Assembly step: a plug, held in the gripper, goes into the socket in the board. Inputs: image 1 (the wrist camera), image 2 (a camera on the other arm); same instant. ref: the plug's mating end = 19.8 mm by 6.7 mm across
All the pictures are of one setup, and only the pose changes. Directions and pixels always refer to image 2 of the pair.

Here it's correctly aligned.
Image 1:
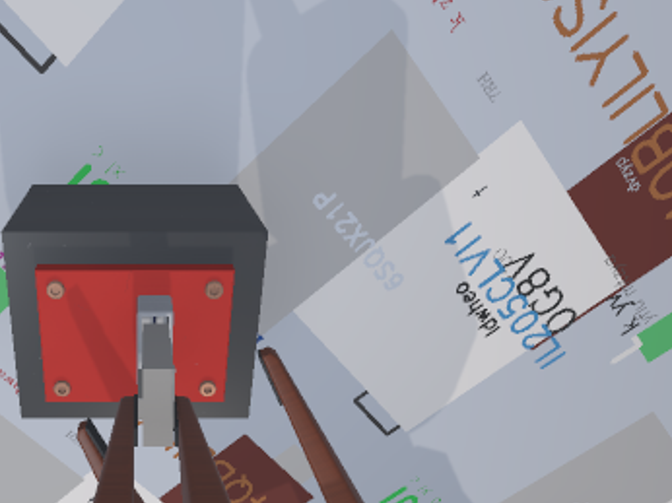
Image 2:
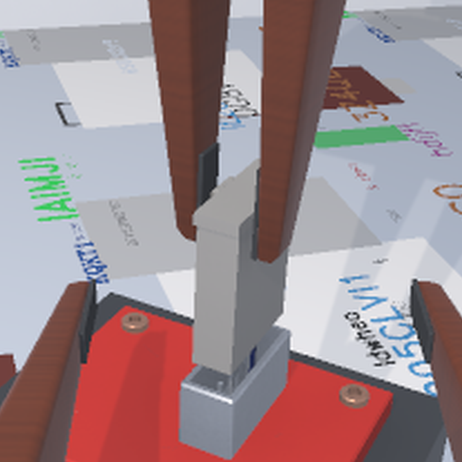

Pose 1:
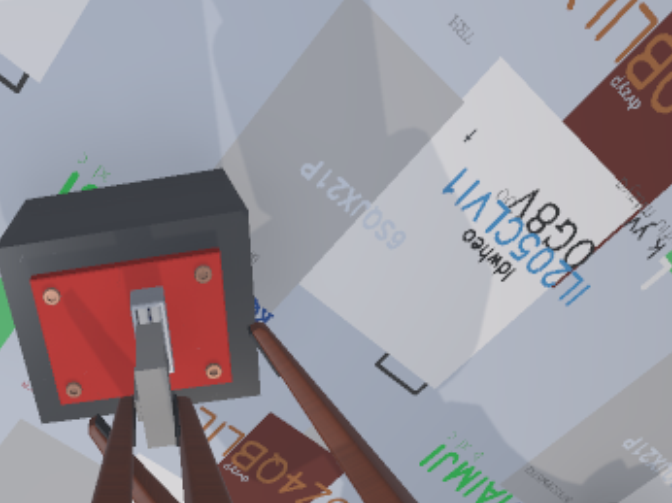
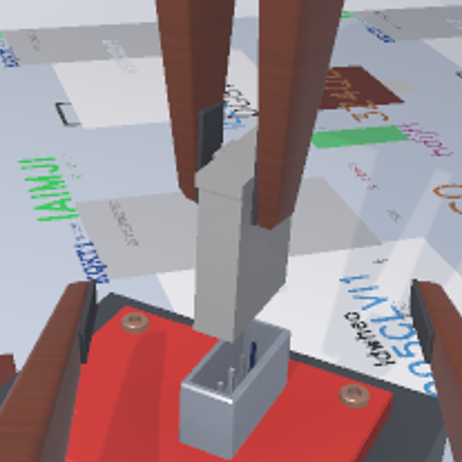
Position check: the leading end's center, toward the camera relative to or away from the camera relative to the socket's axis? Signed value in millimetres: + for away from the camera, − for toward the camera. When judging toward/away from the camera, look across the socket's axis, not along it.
0.0

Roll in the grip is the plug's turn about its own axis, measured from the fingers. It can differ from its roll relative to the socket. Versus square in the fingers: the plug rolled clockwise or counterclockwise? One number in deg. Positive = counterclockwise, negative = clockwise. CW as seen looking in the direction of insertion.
9

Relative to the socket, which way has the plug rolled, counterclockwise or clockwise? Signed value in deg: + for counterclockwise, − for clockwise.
0

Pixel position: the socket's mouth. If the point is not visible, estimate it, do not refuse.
x=238, y=355

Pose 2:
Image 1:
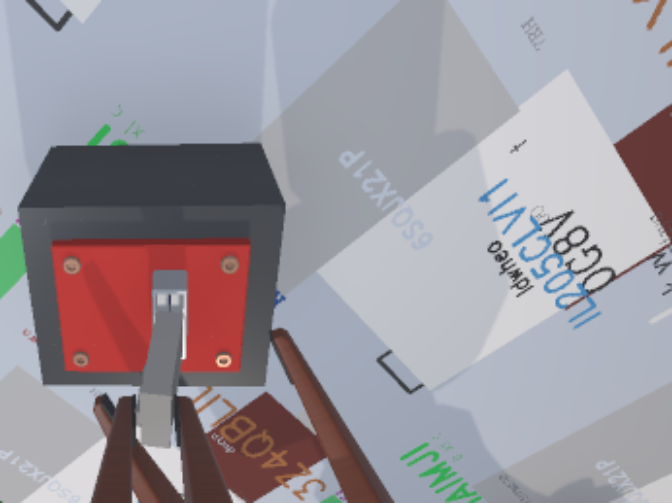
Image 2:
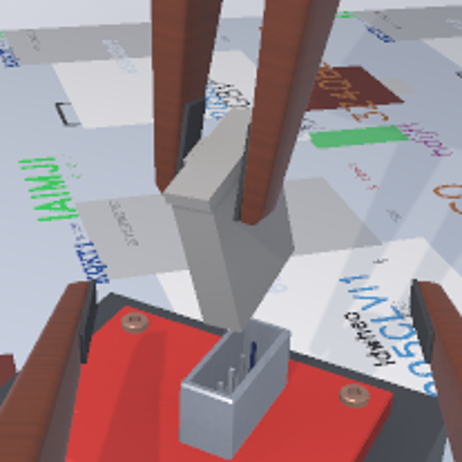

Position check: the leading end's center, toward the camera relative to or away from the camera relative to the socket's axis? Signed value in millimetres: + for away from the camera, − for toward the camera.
3.1

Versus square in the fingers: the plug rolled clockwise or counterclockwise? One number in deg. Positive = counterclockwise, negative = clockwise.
2

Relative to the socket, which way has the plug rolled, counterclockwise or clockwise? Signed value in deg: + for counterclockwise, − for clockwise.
-1

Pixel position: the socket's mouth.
x=238, y=355

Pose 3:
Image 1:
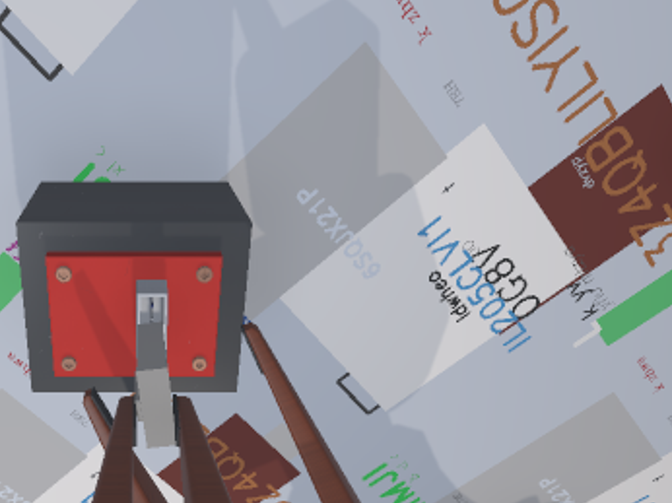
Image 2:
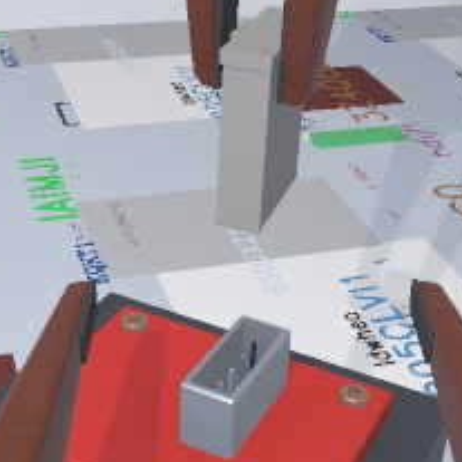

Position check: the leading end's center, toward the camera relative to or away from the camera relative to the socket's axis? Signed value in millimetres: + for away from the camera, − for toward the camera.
3.6

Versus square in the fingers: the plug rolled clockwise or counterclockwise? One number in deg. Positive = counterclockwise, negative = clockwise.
7

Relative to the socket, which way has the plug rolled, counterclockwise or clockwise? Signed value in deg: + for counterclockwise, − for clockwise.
7

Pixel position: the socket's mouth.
x=238, y=355
